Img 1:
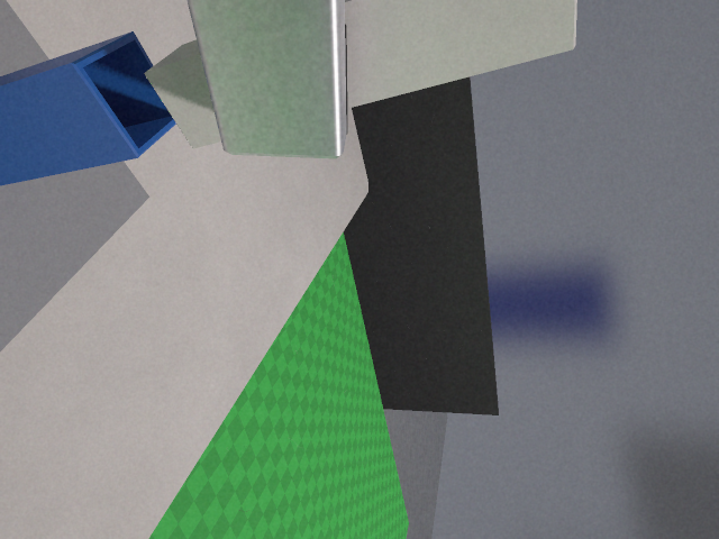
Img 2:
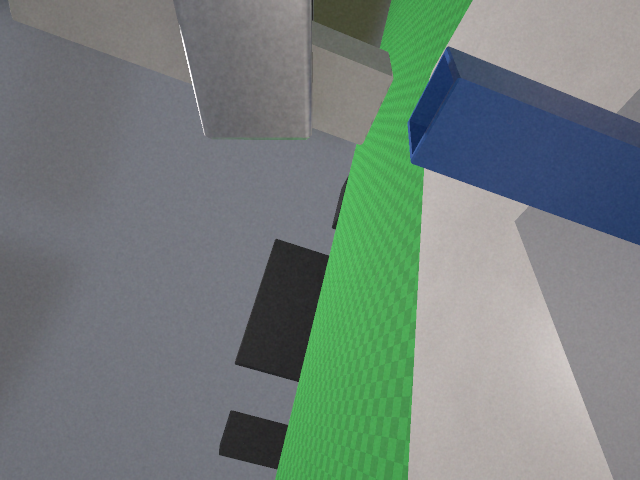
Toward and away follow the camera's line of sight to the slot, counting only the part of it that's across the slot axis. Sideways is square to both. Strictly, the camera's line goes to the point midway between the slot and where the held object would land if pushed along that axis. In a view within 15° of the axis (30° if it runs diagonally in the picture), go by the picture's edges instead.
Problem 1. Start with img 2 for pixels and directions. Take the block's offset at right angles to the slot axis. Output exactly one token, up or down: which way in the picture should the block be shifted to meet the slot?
up

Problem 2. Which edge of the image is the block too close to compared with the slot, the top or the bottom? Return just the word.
bottom

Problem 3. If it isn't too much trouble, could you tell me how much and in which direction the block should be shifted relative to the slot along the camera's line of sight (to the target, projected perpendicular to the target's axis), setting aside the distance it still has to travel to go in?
1.0 mm toward the camera

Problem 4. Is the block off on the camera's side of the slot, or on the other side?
the other side

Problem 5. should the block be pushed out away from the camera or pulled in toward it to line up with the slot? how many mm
pulled in toward the camera, 1.0 mm

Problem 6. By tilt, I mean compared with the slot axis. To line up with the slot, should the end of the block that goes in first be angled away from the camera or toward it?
toward

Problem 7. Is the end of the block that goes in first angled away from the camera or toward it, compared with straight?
away

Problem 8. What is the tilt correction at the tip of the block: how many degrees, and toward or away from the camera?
3° toward the camera
